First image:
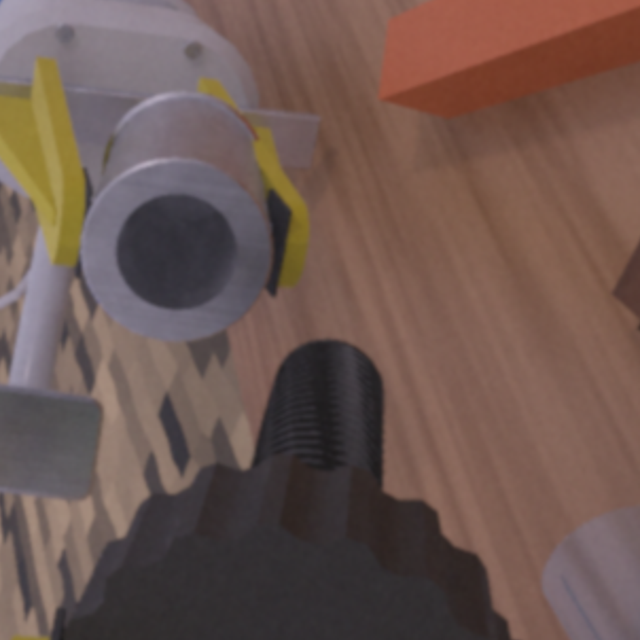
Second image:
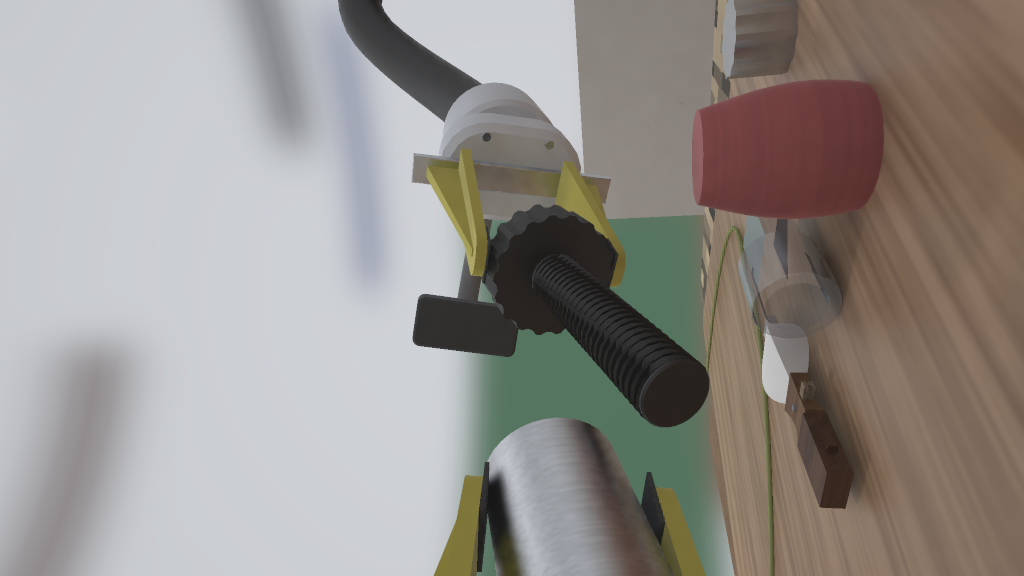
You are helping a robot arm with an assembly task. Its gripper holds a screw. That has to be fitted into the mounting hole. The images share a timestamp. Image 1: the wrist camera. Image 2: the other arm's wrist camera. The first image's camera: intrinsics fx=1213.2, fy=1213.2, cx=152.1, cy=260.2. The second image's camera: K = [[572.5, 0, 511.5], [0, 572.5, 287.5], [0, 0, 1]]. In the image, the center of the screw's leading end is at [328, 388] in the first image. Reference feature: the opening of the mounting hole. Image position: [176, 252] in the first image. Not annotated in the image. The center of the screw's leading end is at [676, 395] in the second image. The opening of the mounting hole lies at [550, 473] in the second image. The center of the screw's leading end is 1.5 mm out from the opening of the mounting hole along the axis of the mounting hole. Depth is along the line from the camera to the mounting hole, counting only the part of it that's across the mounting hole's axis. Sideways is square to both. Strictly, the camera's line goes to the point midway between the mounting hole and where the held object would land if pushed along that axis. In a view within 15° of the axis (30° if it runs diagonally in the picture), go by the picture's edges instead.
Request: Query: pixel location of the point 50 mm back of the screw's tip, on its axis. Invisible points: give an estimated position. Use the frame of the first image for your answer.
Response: [310, 517]
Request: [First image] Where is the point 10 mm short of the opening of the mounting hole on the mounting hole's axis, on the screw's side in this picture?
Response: [174, 270]
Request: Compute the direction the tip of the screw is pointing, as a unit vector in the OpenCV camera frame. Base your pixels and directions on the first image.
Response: [0.19, -0.25, 0.95]
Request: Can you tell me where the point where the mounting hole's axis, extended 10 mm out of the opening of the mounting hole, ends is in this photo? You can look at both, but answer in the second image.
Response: [542, 447]
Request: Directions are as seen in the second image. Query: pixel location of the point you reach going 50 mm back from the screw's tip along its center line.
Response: [592, 313]
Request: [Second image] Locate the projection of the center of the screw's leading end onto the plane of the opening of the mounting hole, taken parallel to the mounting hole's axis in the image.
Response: [679, 399]
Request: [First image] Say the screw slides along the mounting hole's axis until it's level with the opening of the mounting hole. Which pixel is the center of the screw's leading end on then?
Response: [327, 385]
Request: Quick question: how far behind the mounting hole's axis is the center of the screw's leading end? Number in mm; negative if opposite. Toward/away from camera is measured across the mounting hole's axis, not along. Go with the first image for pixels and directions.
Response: 27.2
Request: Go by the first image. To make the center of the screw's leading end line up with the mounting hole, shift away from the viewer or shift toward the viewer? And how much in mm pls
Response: Toward, 27.2 mm
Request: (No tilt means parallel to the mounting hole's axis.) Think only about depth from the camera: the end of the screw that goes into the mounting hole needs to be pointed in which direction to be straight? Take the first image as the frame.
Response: Toward the camera
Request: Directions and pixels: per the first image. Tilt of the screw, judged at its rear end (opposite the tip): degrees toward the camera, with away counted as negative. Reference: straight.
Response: 3°
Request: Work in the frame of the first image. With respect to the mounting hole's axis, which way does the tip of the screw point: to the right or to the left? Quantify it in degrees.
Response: Right, 8°
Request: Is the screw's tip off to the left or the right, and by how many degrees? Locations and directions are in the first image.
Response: The right, 8°
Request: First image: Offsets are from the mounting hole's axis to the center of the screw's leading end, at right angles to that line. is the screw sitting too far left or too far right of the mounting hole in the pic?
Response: too far right
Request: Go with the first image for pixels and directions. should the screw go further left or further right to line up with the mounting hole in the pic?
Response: further left
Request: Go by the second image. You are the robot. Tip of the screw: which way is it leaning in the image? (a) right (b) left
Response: a
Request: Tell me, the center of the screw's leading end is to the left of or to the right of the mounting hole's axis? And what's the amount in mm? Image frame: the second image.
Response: Right, 36.3 mm
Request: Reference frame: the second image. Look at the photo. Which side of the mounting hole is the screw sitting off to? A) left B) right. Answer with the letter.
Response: B
